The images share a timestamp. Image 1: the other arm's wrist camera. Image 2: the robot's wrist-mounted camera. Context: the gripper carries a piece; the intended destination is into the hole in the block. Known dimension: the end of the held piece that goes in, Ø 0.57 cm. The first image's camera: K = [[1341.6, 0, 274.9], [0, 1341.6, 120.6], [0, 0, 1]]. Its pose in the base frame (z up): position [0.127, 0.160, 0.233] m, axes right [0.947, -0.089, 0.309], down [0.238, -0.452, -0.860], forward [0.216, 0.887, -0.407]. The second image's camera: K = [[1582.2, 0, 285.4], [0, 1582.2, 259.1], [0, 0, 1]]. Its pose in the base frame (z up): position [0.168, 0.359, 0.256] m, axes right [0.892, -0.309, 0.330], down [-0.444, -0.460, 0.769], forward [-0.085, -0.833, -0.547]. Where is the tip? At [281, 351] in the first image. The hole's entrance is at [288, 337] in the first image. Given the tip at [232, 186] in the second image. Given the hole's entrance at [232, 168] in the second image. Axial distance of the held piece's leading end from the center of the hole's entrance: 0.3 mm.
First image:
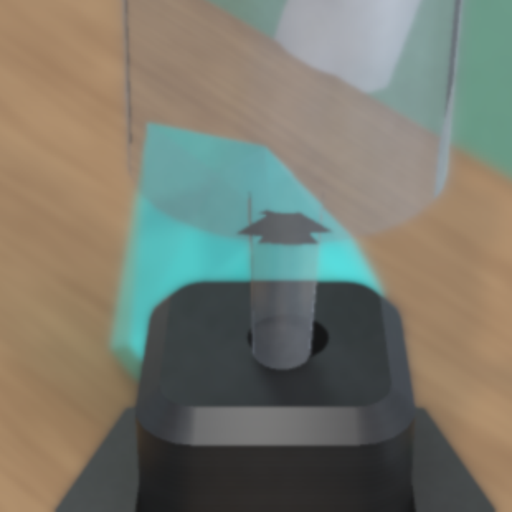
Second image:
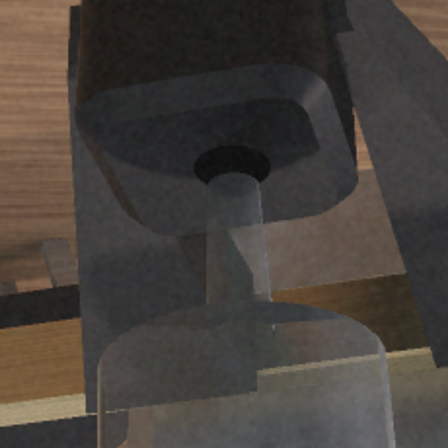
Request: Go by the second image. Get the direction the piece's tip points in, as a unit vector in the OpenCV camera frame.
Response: [-0.06, -0.87, 0.49]

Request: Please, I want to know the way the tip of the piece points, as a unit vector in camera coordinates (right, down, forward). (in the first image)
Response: [-0.02, 0.89, 0.46]

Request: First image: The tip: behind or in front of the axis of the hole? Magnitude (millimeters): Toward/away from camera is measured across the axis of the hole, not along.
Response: In front, 2.4 mm

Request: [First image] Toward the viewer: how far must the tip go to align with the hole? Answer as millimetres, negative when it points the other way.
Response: -2.4

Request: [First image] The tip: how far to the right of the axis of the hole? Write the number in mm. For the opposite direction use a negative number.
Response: -0.6

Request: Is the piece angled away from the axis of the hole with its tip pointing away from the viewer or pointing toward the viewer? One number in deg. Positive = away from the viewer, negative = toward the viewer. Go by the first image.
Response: 3

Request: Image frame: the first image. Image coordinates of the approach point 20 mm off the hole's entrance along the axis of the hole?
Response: [289, 115]

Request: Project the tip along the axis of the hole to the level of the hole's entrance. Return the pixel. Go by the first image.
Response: [281, 354]

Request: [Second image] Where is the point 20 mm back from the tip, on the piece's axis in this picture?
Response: [243, 393]

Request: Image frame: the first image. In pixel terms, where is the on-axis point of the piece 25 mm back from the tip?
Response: [289, 69]

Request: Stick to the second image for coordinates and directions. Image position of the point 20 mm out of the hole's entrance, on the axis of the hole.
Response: [235, 373]

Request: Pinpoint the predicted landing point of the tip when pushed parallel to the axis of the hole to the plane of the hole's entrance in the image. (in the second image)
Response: [232, 184]

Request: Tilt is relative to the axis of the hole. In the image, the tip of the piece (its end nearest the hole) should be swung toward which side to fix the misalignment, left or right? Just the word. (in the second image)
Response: right

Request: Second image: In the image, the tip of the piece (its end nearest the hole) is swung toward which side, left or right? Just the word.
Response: left
